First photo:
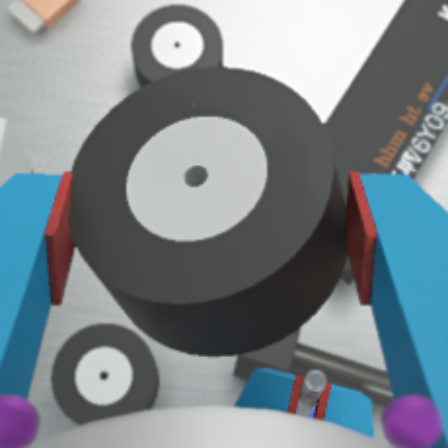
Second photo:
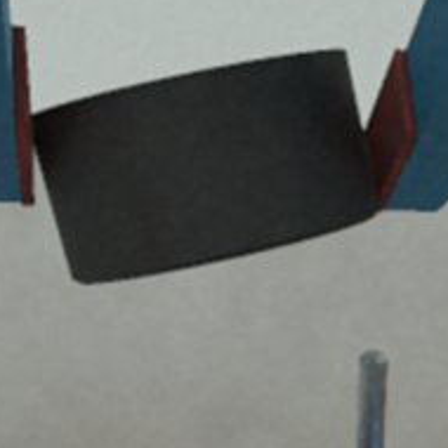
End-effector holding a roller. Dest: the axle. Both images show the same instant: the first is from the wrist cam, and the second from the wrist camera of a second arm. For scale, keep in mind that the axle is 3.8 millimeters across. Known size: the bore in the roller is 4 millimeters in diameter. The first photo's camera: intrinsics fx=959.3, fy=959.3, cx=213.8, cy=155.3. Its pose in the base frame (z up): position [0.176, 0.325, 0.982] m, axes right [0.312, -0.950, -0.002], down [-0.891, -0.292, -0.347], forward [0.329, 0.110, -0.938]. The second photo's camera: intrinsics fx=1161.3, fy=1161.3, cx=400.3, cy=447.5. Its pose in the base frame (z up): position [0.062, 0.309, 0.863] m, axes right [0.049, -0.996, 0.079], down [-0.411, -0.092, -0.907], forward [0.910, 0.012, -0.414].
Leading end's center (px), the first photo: (227, 241)
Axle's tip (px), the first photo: (316, 380)
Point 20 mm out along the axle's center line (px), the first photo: (323, 363)
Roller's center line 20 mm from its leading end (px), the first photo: (199, 182)
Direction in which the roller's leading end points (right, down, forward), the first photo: [0.24, 0.54, 0.81]
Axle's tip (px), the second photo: (373, 352)
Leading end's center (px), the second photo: (229, 247)
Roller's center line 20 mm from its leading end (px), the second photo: (192, 100)
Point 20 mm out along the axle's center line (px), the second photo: (378, 196)
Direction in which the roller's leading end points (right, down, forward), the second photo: [0.21, 0.94, 0.26]
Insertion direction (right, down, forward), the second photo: [-0.04, 0.91, 0.42]
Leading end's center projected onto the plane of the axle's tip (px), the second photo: (230, 302)
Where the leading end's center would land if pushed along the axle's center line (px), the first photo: (228, 252)
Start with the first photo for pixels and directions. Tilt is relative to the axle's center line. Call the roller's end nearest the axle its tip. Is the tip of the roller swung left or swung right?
It's swung right.
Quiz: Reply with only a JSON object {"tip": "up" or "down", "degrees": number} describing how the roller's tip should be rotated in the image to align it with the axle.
{"tip": "up", "degrees": 13}
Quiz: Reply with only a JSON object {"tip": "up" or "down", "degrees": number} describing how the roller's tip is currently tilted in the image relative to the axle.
{"tip": "down", "degrees": 13}
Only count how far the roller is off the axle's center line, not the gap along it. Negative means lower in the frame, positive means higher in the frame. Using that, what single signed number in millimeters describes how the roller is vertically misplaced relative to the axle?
+23 mm
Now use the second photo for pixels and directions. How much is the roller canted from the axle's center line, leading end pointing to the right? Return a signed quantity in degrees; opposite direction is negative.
14
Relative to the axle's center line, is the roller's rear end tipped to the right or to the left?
Left
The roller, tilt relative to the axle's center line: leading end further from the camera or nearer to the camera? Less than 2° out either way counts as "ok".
Nearer
